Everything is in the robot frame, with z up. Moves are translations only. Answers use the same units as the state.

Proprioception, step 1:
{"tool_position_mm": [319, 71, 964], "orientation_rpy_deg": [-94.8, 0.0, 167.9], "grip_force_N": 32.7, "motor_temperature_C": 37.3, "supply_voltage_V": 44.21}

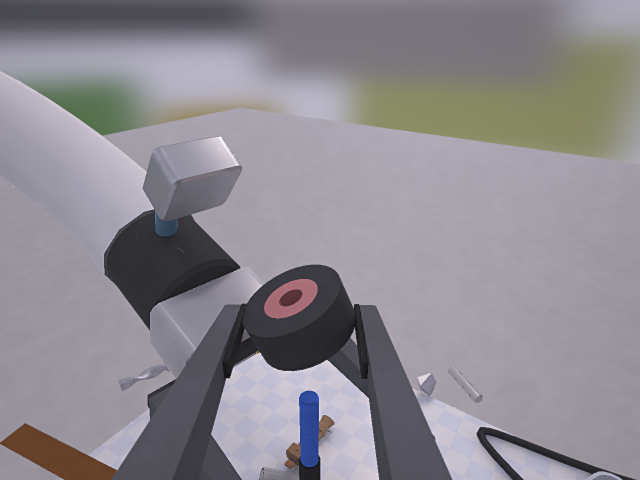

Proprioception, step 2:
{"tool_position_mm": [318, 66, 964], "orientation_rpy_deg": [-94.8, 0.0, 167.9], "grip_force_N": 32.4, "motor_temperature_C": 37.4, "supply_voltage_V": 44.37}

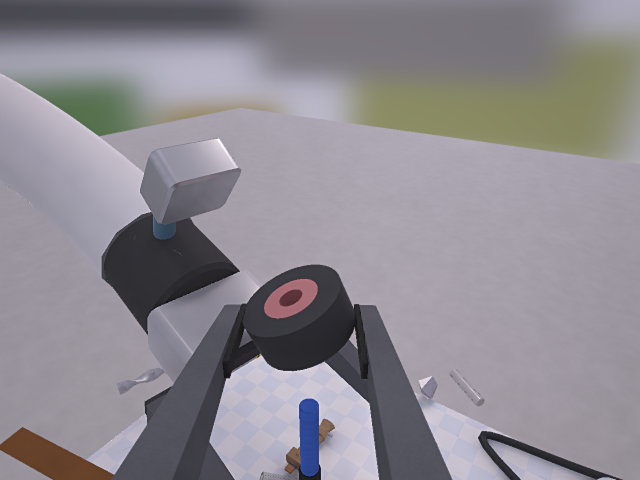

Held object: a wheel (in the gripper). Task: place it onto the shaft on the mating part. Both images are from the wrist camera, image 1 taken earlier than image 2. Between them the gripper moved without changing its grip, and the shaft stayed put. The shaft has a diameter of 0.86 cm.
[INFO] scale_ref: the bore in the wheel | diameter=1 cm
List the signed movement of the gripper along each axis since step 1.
[-1, -5, 0]
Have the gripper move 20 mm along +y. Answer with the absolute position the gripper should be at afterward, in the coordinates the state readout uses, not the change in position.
[318, 86, 964]
